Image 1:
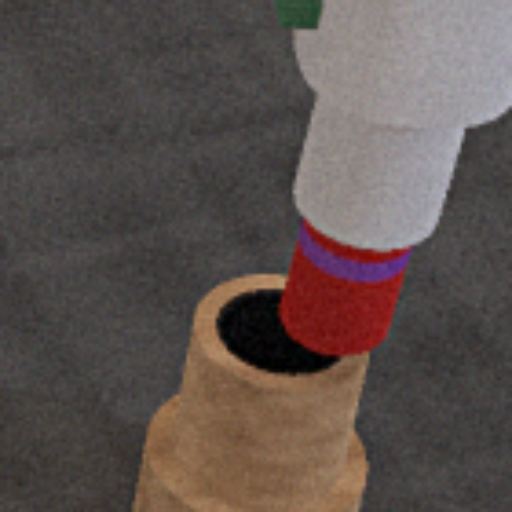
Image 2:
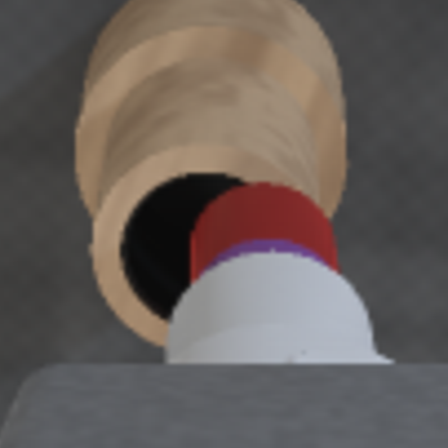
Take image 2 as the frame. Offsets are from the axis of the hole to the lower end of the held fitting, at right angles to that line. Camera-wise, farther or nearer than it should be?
Nearer
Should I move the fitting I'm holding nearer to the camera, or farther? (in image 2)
I should move it farther.
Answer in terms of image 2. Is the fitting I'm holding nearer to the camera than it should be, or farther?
It's nearer than it should be.
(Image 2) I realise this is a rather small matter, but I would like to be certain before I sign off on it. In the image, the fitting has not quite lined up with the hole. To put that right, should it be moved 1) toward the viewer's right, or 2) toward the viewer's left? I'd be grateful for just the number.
2
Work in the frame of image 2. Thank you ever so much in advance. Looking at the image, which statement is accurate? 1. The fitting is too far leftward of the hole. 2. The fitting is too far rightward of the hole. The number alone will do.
2
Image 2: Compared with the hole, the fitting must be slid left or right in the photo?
Left
